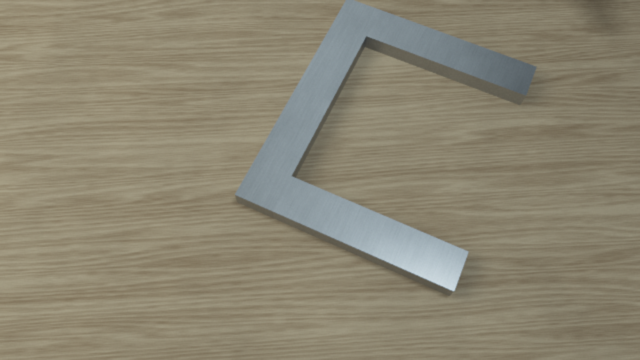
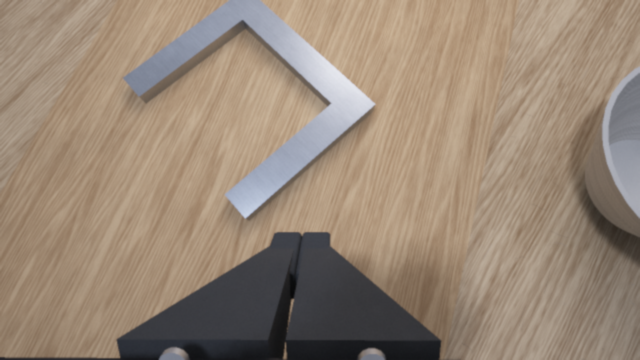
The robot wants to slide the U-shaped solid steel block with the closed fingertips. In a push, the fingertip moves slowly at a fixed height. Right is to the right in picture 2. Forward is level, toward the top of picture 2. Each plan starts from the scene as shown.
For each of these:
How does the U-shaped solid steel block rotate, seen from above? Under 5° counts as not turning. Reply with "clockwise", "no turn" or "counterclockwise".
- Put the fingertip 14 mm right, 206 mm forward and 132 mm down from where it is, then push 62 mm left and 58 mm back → no turn
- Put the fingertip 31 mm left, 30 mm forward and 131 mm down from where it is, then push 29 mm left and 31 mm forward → clockwise
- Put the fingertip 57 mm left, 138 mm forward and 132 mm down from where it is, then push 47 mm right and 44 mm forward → no turn
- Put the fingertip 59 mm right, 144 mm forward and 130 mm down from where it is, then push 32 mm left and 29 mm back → clockwise
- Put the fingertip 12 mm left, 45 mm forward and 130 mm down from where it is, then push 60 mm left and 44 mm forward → clockwise
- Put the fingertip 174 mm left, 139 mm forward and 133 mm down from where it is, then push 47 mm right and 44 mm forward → clockwise
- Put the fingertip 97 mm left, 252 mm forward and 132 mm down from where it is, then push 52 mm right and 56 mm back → clockwise
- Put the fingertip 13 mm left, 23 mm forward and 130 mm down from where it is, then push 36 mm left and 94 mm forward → clockwise
